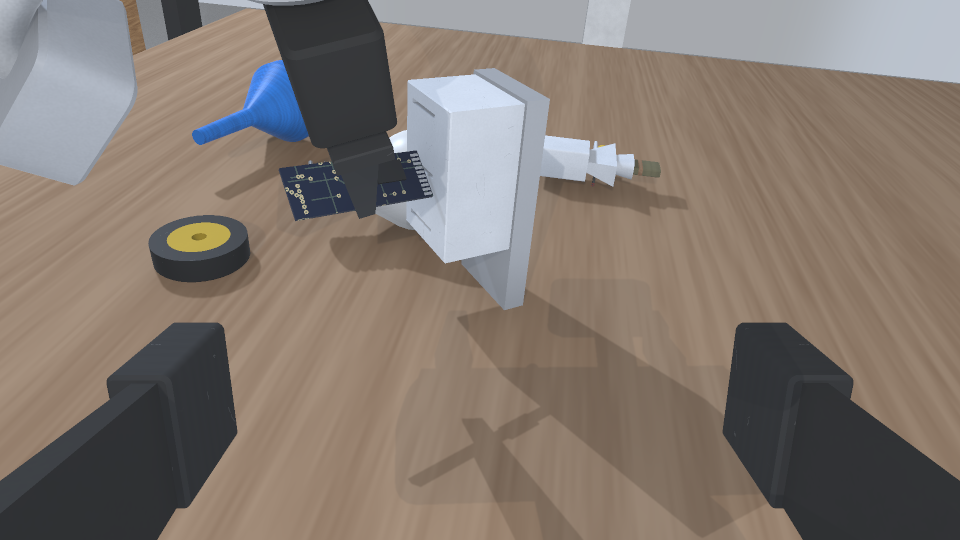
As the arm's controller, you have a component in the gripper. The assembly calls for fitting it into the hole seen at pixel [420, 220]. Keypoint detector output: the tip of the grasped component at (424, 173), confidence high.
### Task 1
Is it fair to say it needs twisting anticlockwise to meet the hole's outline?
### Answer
Yes
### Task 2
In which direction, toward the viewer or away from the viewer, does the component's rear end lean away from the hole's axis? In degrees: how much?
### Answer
Toward, 6°
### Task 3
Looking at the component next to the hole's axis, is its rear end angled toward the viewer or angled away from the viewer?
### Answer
Toward
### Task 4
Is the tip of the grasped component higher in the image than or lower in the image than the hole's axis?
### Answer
Higher
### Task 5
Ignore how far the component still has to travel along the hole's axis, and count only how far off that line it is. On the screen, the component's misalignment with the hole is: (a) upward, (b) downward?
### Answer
(a) upward
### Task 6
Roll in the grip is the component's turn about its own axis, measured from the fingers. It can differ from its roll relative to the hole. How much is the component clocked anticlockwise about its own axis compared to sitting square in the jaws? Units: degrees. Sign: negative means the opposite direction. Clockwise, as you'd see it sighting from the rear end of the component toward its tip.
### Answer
-21
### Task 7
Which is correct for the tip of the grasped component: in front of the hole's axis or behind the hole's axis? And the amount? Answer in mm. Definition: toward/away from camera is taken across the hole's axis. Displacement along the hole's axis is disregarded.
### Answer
In front, 16.7 mm
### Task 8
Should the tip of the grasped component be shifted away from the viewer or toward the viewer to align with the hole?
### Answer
Away
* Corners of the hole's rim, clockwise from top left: (411, 207), (430, 229), (430, 233), (411, 211)
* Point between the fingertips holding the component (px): (357, 190)
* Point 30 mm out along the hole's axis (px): (357, 232)
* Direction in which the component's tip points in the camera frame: [0.82, -0.21, 0.53]
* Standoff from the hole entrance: 1.1 mm
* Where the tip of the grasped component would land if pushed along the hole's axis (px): (426, 173)
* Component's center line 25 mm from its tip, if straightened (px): (368, 182)
